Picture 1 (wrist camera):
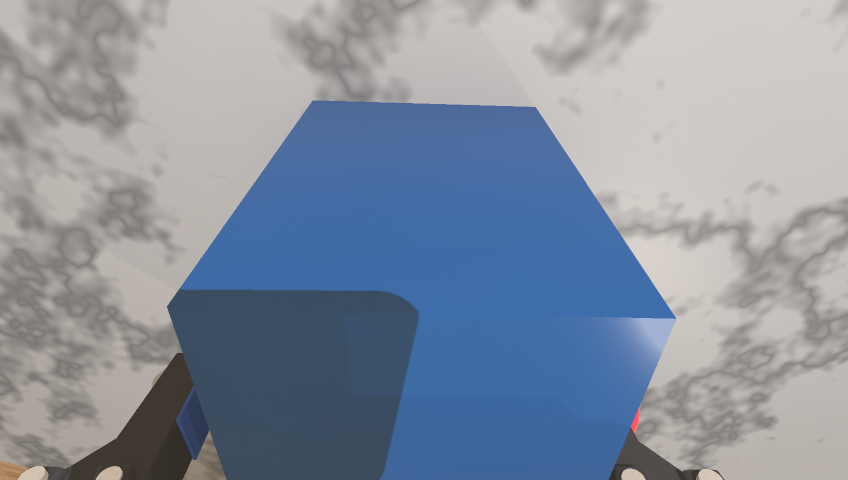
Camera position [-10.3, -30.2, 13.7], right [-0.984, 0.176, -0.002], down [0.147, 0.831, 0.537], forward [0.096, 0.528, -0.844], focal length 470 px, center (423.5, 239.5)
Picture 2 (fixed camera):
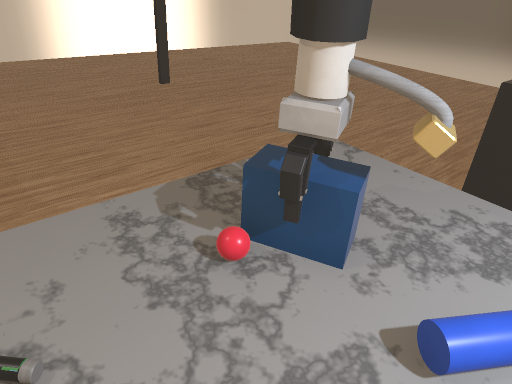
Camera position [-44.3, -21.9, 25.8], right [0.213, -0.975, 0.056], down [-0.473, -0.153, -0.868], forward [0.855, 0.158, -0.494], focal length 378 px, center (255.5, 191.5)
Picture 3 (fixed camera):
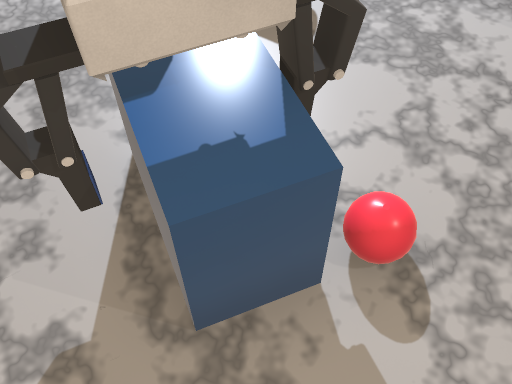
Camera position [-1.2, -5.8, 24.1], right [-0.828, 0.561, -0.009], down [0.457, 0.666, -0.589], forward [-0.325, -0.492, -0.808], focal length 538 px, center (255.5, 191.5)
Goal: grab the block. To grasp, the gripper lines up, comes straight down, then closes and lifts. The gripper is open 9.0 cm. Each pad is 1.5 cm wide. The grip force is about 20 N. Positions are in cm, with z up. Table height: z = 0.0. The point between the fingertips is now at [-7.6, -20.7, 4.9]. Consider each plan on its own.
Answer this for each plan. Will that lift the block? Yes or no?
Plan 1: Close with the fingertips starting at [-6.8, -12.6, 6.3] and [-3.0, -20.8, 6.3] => No
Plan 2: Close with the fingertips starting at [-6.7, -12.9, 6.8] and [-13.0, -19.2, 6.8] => No
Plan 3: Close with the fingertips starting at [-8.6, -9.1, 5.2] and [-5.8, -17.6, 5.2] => No
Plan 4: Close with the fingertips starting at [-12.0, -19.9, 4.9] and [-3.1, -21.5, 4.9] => Yes
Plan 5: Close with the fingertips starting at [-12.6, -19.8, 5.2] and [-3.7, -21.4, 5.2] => Yes
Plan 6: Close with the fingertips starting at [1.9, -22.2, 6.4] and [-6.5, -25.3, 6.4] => No
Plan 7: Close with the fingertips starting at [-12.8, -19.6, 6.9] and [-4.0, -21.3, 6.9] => Yes
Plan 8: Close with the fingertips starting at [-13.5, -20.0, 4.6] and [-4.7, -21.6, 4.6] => Yes
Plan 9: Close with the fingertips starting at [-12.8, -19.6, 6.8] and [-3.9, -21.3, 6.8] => Yes
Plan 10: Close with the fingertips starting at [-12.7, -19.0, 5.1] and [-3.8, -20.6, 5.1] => Yes
